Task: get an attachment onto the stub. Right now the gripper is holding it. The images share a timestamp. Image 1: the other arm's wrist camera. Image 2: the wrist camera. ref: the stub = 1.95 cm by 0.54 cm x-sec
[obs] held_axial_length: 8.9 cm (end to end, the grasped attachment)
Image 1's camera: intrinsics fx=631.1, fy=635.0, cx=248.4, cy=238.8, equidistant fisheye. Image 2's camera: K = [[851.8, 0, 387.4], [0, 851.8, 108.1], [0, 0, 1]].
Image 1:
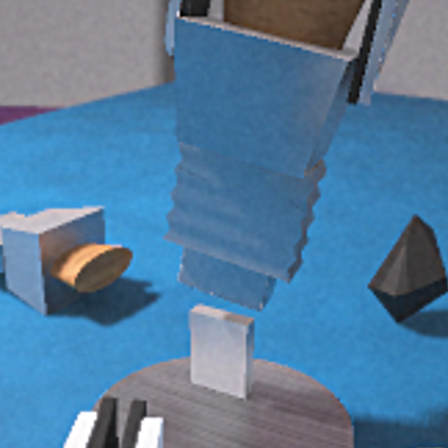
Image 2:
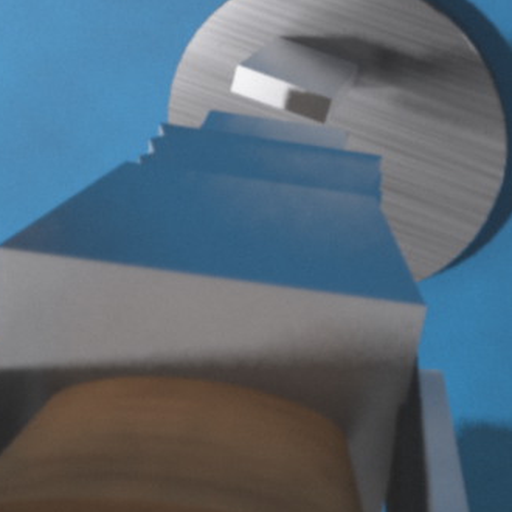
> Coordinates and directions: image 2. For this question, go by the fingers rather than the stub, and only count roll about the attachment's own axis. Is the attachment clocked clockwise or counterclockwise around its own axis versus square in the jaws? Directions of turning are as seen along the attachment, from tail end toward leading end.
Clockwise

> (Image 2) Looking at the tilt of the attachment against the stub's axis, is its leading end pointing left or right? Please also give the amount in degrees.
10 degrees left

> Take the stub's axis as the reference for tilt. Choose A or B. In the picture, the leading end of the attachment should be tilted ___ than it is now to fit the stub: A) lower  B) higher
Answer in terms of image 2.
A

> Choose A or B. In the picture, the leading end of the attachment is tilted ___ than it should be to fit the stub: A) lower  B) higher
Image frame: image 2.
B

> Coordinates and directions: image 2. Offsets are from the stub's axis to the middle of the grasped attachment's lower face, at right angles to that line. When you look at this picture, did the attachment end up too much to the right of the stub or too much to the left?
right

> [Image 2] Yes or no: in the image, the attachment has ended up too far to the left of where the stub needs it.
No

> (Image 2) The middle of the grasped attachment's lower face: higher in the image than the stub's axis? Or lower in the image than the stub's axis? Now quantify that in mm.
6.6 mm lower

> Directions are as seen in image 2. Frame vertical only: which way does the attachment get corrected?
Toward the top

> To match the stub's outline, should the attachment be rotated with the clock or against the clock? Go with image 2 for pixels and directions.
with

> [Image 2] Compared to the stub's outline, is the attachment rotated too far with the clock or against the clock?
against
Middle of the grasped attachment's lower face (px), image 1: (225, 289)
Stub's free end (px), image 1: (222, 314)
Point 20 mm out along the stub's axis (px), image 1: (223, 252)
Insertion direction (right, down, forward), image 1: [-0.03, 0.94, 0.34]
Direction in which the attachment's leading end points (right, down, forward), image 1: [-0.20, 0.89, 0.41]
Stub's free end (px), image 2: (281, 94)
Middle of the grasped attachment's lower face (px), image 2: (274, 148)
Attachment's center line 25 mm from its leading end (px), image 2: (257, 213)
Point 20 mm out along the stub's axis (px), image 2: (248, 128)
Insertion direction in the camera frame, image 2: [0.17, -0.30, 0.94]
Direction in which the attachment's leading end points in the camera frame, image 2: [-0.01, -0.36, 0.93]
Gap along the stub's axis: 11.7 mm
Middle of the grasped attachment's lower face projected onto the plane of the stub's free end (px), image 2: (292, 127)
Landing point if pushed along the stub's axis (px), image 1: (224, 325)

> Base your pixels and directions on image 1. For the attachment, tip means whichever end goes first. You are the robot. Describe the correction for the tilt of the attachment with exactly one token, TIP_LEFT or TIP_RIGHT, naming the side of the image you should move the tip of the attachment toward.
TIP_RIGHT
